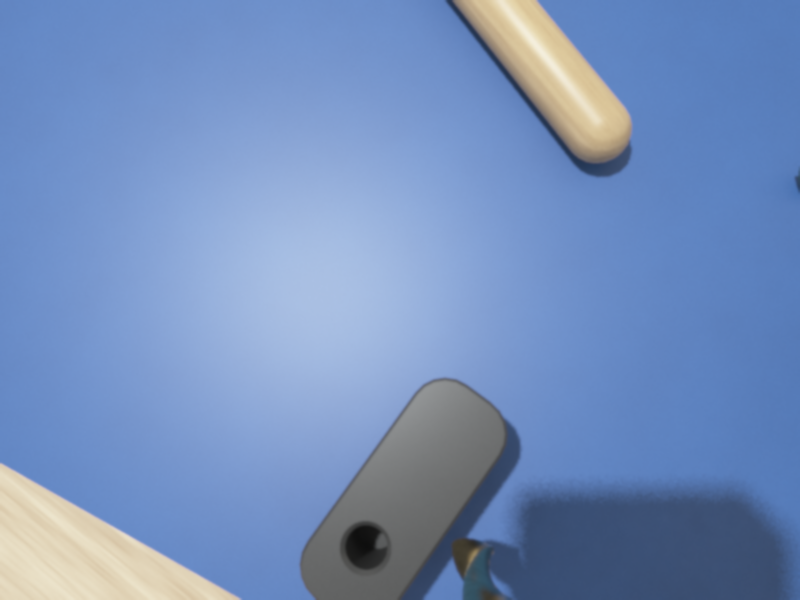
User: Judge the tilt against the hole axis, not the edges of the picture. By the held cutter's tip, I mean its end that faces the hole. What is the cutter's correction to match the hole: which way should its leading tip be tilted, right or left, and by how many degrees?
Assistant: Right, 5 degrees
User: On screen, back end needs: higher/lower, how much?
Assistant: Higher, 10°
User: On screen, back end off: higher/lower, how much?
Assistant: Lower, 10°
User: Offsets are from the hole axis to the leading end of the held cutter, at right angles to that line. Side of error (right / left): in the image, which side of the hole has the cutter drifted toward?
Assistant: Right
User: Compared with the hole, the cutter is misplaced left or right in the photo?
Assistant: Right
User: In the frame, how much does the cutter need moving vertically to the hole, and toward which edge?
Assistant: 1.4 mm, toward the bottom edge
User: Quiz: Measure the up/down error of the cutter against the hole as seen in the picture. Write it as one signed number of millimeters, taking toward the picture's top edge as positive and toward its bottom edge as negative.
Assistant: +1.4 mm
